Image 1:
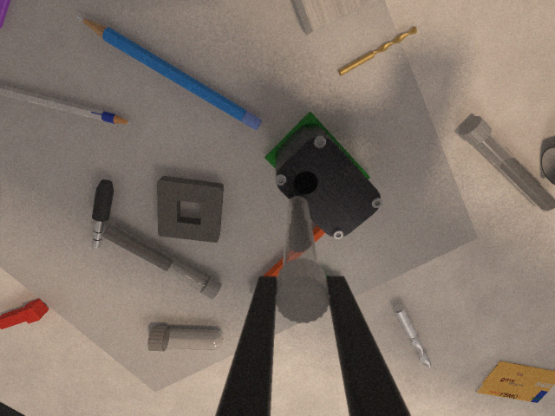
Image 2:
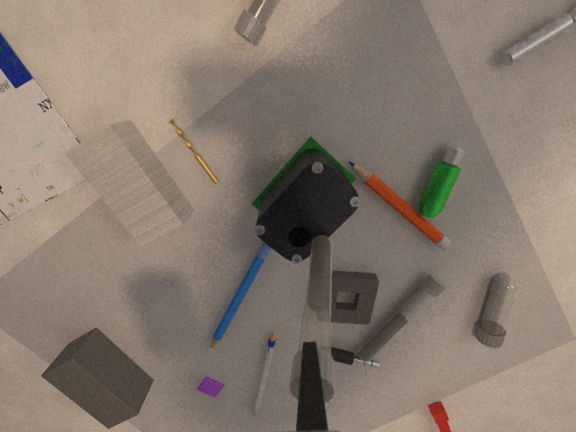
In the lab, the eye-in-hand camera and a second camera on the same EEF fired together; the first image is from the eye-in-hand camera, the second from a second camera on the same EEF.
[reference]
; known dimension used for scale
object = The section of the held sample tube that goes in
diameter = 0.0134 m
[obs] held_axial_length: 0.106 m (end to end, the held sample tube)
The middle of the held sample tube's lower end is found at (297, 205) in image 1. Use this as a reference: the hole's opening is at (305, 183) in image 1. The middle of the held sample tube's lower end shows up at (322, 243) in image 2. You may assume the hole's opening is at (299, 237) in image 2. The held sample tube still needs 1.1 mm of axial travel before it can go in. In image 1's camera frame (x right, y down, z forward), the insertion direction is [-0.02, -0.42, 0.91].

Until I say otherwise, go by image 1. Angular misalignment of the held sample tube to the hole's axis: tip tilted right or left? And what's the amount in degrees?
right, 2 deg
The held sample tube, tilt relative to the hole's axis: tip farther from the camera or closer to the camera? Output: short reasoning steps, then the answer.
Tip at (297, 205)
50 mm back along its center line: (299, 234)
If it were straight, that would be at (305, 246)
The difference has a component of 13.1 px closer to the camera
At about 1.79 px/mm, that's 13.1 / 1.79 = 7.3 mm
Its tail end leans asin(7.3 / 50) = 8° that way, so its tip points farther from the camera
=> farther
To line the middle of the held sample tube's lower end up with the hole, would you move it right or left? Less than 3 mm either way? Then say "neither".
right
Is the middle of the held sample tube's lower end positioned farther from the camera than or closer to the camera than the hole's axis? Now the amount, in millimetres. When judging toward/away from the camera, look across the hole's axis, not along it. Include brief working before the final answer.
Image 1: tip at (297, 205), hole at (305, 183)
Image 2: tip at (322, 243), hole at (299, 237)
Let g be the gap along the axis, d the offset away from image 1's camera, and s the offset to the right in image 1
s ≈ -8.3 mm
In image 1 it looks 12.3 mm out along the axis: 0.35 g + 0.94 d + 0.06 s = 12.3
In image 2 it looks 5.0 mm out along the axis: 0.44 g - 0.2 d - 0.88 s = 5.0
Solving: g = 0.8 mm, d = 13.3 mm
=> farther, 13.3 mm
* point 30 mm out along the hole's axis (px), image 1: (311, 201)
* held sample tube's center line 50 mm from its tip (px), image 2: (318, 291)
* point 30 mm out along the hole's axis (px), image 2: (301, 259)
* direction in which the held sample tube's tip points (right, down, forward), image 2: [0.12, -0.45, 0.88]
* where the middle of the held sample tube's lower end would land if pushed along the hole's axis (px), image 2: (322, 242)
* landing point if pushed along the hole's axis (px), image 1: (297, 205)
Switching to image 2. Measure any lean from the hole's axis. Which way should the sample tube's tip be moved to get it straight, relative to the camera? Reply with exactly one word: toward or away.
away
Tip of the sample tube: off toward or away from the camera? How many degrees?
Toward, 3°
